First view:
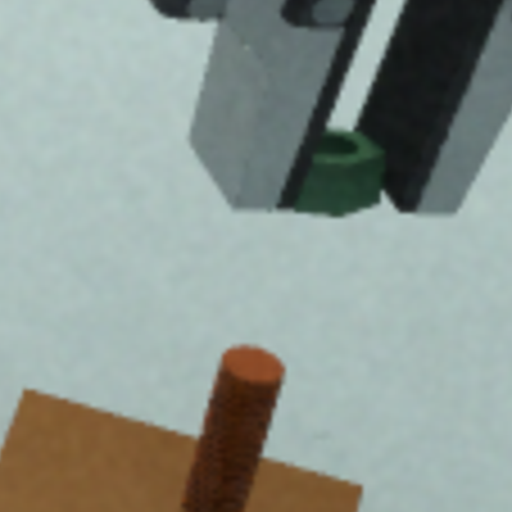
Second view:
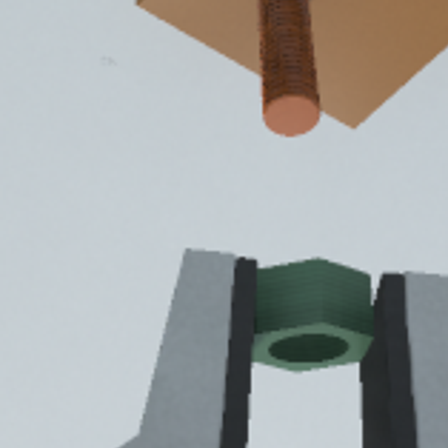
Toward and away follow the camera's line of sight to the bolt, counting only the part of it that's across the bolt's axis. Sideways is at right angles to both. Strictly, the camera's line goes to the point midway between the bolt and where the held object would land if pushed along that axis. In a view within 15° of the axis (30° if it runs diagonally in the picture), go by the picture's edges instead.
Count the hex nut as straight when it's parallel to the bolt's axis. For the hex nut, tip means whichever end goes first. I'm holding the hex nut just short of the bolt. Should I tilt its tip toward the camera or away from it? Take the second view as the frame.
Away from the camera.
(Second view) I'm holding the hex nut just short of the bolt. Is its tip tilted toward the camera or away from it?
Toward the camera.
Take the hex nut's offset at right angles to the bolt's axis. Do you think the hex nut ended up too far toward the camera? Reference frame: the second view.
Yes
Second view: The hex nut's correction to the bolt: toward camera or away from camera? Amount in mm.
Away from camera, 2 mm.
